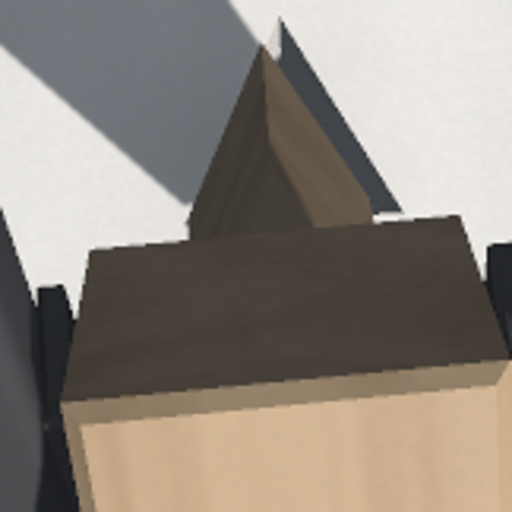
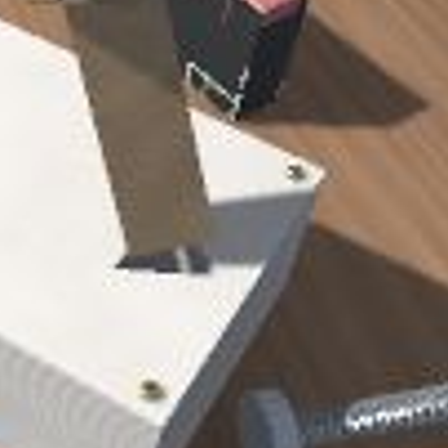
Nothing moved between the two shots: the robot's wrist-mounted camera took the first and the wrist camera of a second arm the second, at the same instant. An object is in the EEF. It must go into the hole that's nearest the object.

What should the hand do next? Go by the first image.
Tilt the object's rear end 22 deg toward the top of the picture, pivoting on its lower end. Shift the object 2 mm to the right. Then guide it straight in.
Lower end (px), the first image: [273, 153]
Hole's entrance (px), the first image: [289, 152]
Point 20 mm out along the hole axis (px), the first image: [288, 126]
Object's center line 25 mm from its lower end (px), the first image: [280, 233]
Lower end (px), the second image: [170, 233]
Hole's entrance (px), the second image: [166, 248]
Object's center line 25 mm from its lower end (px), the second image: [147, 136]
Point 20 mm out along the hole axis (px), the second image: [182, 183]
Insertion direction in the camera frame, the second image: [-0.06, 0.72, 0.69]
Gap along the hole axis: 3 mm
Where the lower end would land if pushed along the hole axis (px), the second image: [168, 243]
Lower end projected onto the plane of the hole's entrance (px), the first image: [273, 156]
